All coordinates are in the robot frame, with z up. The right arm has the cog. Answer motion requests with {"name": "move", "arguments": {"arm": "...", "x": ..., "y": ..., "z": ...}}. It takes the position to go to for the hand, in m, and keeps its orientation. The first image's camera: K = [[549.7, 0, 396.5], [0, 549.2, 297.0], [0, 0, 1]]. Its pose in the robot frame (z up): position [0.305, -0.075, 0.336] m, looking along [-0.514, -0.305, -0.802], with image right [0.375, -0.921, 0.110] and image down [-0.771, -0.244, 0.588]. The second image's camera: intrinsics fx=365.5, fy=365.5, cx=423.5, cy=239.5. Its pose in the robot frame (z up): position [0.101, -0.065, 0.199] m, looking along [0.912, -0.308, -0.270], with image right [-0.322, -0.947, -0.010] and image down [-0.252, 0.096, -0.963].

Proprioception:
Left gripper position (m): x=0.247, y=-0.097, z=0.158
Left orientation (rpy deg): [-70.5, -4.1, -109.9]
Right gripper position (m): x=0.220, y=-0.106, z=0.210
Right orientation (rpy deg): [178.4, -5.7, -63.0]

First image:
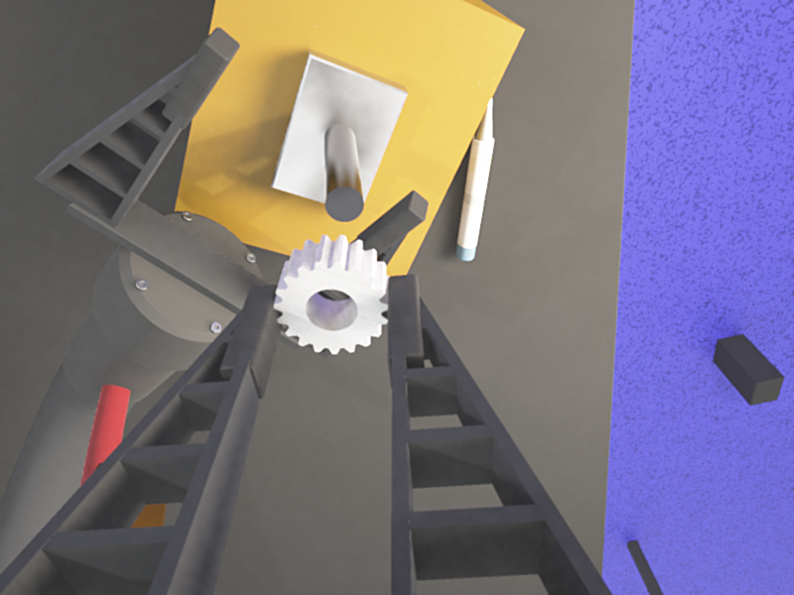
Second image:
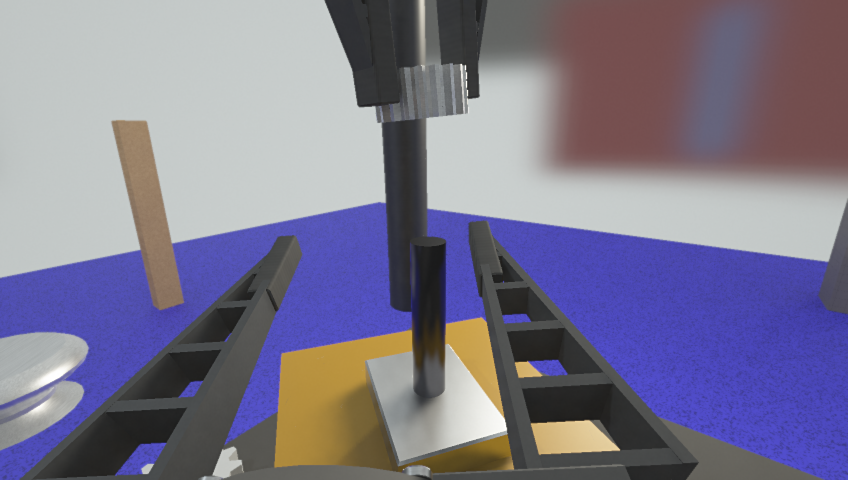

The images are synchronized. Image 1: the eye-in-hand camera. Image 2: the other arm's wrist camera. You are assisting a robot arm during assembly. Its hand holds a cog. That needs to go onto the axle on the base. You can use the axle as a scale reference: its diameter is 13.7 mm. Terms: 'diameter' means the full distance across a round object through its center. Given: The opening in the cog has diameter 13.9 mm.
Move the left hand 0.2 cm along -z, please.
{"name": "move", "arguments": {"arm": "left", "x": 0.247, "y": -0.097, "z": 0.156}}
